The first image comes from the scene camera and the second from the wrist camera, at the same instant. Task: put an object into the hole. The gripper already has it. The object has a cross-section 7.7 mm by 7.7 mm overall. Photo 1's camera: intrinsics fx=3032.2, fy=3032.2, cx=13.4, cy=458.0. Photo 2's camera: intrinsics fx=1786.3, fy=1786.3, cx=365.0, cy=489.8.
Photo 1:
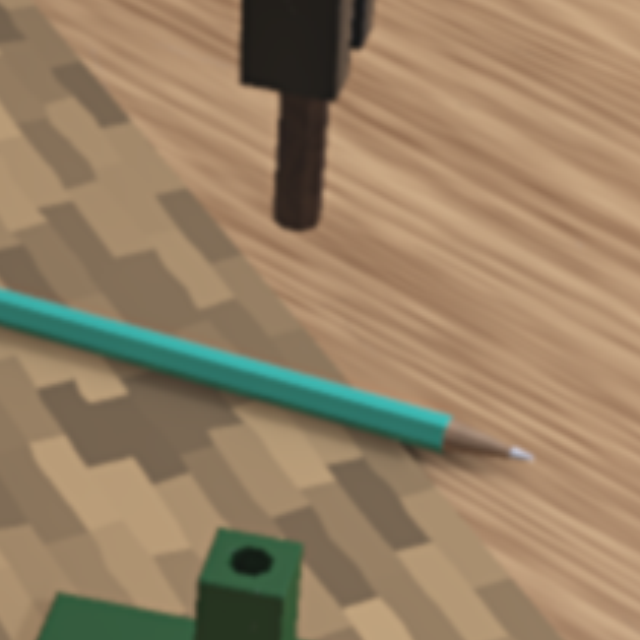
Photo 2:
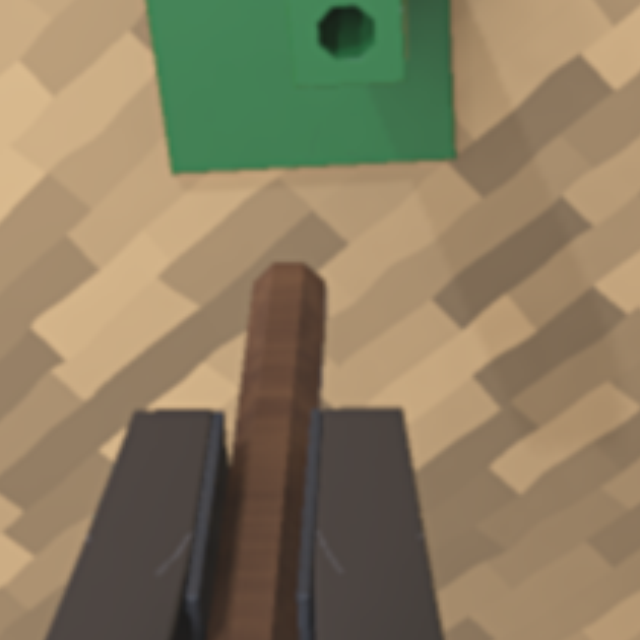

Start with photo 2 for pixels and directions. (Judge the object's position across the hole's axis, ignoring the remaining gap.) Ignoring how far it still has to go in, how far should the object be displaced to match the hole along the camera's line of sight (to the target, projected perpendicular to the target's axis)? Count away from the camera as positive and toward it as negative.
+3.1 mm
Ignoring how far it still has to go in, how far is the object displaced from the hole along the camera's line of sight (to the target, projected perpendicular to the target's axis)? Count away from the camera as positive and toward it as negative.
-3.1 mm
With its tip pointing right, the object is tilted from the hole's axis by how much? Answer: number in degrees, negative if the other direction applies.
0
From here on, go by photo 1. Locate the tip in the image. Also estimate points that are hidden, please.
[296, 219]
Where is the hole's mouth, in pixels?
[250, 560]
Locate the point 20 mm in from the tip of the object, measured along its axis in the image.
[303, 117]
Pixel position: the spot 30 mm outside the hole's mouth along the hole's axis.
[258, 431]
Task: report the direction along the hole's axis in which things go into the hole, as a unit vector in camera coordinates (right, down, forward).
[0.00, 0.78, 0.63]
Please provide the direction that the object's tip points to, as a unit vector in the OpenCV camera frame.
[0.00, 0.78, 0.63]
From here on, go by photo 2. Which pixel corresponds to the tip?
[290, 292]
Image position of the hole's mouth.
[346, 33]
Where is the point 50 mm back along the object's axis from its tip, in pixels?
[259, 611]
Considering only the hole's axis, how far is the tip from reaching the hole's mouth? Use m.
0.0735 m
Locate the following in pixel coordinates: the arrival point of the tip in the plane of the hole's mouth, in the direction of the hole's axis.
[318, 9]
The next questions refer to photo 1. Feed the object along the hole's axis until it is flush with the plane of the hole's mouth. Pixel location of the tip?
[274, 552]
